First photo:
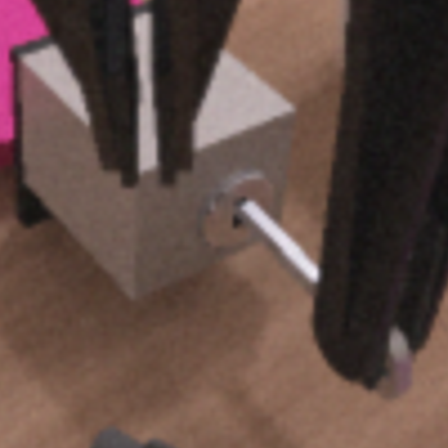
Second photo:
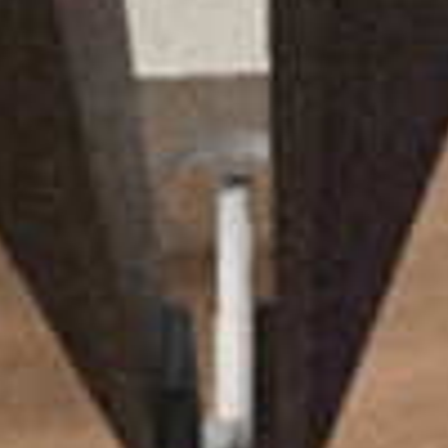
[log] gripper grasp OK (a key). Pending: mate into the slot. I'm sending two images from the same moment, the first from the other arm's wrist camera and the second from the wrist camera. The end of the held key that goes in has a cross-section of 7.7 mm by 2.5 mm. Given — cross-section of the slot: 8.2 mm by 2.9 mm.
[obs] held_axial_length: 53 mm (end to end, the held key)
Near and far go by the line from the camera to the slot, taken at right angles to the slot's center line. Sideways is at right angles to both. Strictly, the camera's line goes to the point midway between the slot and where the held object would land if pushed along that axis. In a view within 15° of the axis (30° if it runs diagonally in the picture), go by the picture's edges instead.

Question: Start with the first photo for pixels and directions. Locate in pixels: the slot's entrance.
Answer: [239, 212]
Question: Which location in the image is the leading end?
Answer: [239, 207]
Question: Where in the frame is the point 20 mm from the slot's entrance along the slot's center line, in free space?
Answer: [300, 269]
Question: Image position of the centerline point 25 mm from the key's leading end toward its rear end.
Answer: [312, 284]
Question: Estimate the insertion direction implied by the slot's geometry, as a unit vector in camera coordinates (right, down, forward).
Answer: [-0.58, -0.55, 0.60]
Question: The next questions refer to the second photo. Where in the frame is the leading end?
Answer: [236, 189]
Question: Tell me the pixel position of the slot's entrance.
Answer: [238, 196]
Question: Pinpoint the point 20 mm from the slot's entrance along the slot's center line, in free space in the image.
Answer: [245, 341]
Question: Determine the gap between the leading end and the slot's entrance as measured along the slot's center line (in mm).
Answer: 0.2
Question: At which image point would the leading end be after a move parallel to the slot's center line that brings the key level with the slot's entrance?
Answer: [236, 187]
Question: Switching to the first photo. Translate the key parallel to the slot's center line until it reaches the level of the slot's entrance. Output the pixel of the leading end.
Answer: [239, 206]
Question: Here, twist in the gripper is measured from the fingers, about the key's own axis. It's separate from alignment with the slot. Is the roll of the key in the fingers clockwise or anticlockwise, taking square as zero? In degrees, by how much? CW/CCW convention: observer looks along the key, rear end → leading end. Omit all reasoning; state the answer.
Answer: 11 deg anticlockwise
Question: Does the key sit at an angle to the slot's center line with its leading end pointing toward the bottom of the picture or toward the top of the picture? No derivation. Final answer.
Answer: Up
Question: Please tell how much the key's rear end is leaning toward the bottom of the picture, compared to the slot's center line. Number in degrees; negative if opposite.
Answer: +3
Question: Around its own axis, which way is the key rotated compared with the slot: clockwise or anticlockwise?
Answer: Anticlockwise
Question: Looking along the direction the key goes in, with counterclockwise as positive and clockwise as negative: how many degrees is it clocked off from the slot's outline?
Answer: 11°
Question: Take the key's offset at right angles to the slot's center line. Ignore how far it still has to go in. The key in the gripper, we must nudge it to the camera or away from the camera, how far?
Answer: Away from the camera, 1.6 mm.
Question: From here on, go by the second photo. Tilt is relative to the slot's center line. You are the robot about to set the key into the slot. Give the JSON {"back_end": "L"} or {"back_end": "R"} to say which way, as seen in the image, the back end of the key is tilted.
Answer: {"back_end": "L"}
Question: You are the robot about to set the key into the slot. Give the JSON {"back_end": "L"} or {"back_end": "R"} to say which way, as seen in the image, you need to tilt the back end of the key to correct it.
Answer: {"back_end": "R"}
